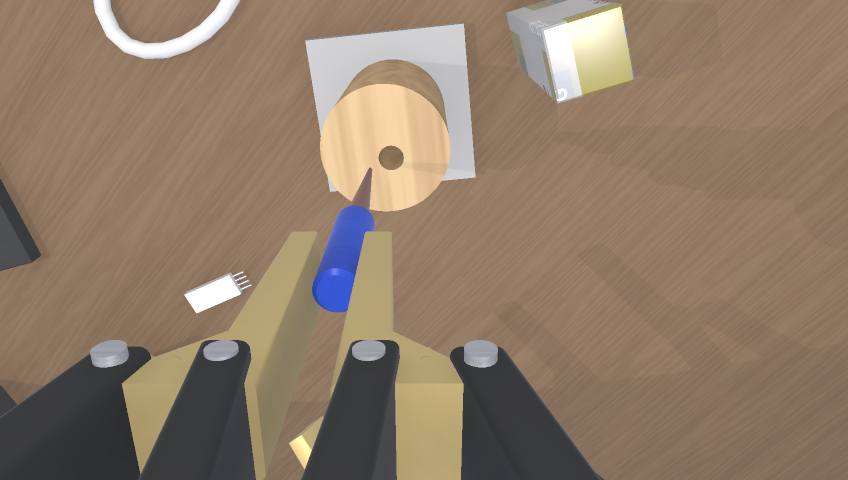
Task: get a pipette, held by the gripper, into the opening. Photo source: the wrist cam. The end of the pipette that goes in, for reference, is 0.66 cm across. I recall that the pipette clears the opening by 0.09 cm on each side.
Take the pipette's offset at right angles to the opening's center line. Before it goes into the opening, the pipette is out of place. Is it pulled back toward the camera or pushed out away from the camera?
Pushed out

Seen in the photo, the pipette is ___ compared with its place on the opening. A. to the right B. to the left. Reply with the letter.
B
